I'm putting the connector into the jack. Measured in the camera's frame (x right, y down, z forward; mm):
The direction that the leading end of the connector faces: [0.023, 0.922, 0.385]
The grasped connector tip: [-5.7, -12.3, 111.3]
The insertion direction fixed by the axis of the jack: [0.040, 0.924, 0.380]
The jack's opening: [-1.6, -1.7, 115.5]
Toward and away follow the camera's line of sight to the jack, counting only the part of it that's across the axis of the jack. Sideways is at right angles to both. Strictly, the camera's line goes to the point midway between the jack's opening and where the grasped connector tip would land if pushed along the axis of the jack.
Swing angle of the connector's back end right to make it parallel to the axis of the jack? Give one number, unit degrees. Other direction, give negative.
-0.9

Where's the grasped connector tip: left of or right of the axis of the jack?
left

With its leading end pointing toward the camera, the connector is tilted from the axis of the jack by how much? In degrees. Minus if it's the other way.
-0.4
